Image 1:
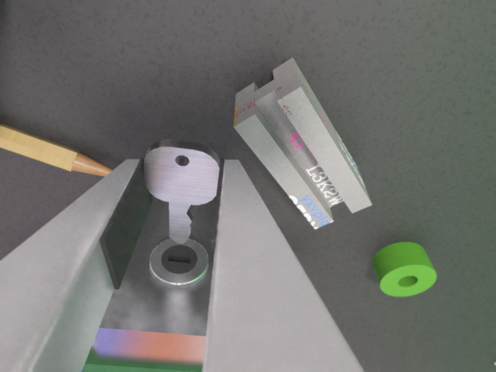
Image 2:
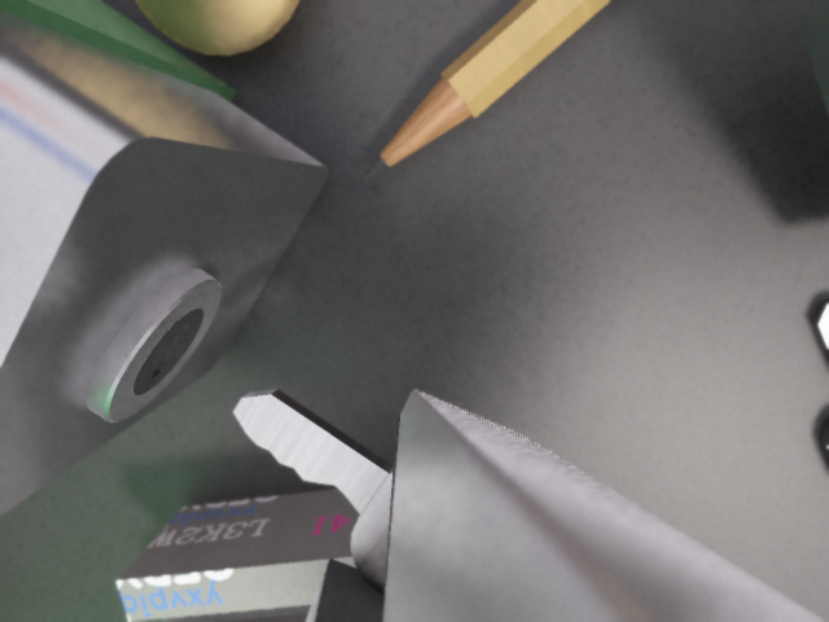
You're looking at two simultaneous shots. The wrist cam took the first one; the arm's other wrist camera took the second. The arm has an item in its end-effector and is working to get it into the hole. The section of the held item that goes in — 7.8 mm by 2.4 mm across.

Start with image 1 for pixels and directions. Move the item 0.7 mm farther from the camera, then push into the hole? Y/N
No. Swing the item's rear end 2.8° farther from the camera, pivoting on its tip. Then make that move, and guide it straight in.
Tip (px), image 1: (180, 240)
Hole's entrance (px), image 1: (179, 258)
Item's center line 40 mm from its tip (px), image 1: (183, 153)
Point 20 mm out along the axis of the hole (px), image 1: (181, 223)
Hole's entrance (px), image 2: (169, 351)
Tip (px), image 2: (241, 402)
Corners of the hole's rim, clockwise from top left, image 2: (178, 328), (189, 323), (161, 372), (150, 379)
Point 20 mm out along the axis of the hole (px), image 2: (296, 433)
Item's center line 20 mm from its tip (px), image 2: (367, 486)
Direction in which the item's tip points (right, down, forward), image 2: [-0.83, -0.55, 0.02]
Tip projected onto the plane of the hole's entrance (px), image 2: (166, 353)
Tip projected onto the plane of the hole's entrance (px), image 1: (179, 260)

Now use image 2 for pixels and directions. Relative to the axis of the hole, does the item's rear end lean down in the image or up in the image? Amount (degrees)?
Down, 0.9°
